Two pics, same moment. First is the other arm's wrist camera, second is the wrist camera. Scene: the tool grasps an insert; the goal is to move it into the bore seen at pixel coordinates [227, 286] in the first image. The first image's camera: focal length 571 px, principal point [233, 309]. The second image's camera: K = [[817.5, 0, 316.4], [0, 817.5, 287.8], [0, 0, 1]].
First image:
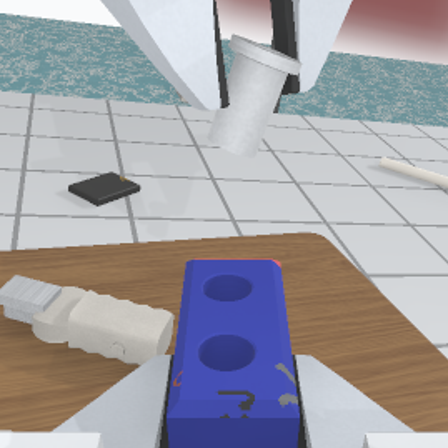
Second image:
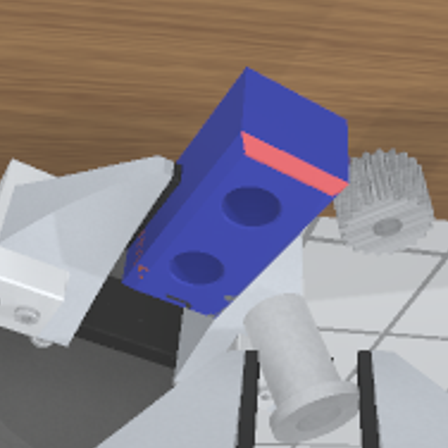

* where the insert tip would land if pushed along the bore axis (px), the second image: [279, 184]
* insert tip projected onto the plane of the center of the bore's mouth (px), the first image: [231, 266]
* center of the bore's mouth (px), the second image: [251, 208]
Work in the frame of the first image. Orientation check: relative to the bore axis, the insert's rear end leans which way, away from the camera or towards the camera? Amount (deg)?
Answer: 7° away
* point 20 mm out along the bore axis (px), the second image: [245, 301]
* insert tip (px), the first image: [231, 146]
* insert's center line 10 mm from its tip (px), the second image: [298, 370]
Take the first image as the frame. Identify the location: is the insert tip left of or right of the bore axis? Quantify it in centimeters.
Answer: 0.1 cm right
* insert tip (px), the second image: [274, 313]
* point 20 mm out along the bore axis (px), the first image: [226, 196]
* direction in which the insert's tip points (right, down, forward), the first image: [-0.35, 0.82, 0.45]
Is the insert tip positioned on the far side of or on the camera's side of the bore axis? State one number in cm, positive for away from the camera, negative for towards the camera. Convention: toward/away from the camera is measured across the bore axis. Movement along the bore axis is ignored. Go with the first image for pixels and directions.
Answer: 0.8
